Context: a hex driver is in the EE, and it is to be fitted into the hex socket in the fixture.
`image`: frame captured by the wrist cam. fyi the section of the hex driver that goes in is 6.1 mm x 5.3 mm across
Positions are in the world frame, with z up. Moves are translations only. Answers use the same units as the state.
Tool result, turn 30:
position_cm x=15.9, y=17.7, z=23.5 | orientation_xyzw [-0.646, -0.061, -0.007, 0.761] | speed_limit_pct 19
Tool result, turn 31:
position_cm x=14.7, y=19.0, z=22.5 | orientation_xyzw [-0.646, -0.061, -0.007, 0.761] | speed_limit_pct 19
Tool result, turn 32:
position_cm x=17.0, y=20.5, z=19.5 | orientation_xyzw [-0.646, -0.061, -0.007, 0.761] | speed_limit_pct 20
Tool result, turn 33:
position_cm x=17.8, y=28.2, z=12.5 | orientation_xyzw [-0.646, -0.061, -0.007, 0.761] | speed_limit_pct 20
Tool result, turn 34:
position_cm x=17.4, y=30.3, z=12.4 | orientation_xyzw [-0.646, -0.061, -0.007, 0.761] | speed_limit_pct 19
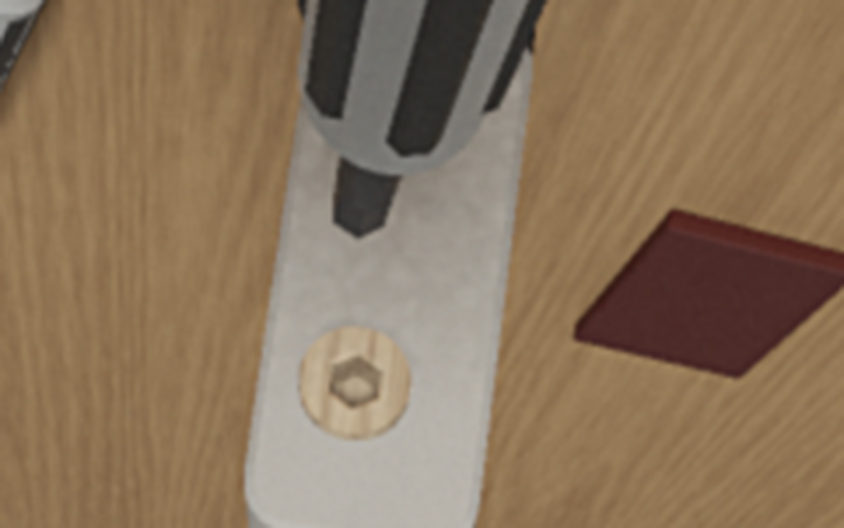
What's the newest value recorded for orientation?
[-0.646, -0.061, -0.007, 0.761]
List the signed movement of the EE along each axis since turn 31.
x=2.7, y=11.3, z=-10.1
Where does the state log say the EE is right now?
x=17.4, y=30.3, z=12.4
